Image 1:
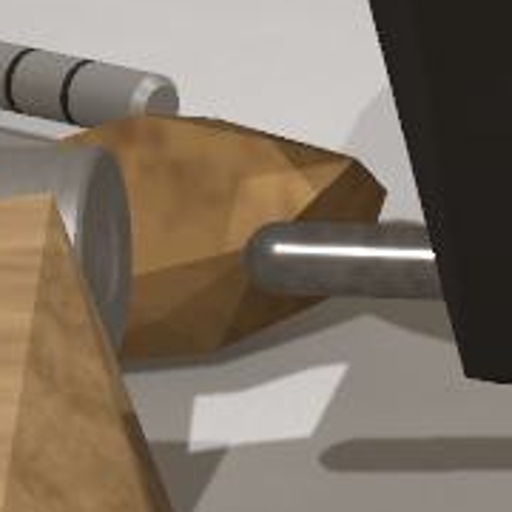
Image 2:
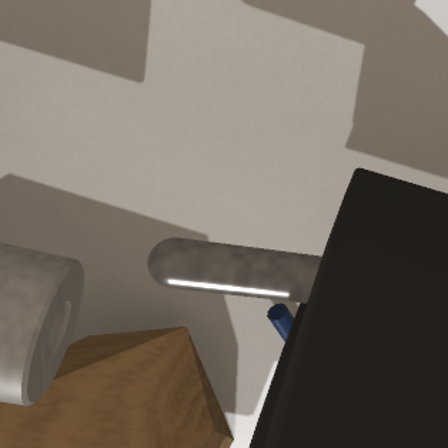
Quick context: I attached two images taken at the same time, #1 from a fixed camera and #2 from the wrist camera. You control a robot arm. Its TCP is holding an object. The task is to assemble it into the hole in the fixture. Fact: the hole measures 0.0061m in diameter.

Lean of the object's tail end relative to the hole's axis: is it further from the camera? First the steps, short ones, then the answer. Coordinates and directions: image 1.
If it were straight, the object would be seen about 78° from end-on
It's seen about 84° from end-on
Its tail end leans 84 - 78 = 6° further from the camera, so its tip points nearer to the camera
Final answer: yes
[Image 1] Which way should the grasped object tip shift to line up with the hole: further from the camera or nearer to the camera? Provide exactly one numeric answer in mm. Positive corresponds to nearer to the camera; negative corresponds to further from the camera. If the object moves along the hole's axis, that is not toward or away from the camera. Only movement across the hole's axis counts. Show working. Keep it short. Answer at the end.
Image 1: tip at [243, 256], hole at [107, 256]
Image 2: tip at [148, 259], hole at [58, 331]
Let g be the gap along the axis, d the offset away from image 1's camera, and s the offset downward in image 1
s ≈ 0.0 mm
In image 1 it looks 10.0 mm out along the axis: 0.97 g + 0.24 d = 10.0
In image 2 it looks -8.9 mm across the axis (down is positive): -0.76 d - 0.65 s = -8.9
Solving: g = 7.4 mm, d = 11.7 mm
Final answer: +11.7
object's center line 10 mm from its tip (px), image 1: [378, 261]
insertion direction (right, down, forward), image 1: [-1.00, 0.01, 0.07]
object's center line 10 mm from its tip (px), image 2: [246, 271]
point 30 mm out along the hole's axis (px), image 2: [325, 383]
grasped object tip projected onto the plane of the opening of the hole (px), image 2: [71, 241]
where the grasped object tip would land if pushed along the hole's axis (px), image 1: [144, 257]
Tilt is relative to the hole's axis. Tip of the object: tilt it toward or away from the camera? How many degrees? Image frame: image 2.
Toward, 2°
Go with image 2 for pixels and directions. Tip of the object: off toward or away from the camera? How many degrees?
Away, 2°
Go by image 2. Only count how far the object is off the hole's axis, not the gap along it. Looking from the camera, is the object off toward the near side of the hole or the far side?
Near side
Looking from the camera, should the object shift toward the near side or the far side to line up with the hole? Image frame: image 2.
Far side
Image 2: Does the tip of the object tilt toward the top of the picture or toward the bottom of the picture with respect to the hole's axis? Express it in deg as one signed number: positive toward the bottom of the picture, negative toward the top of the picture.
+7
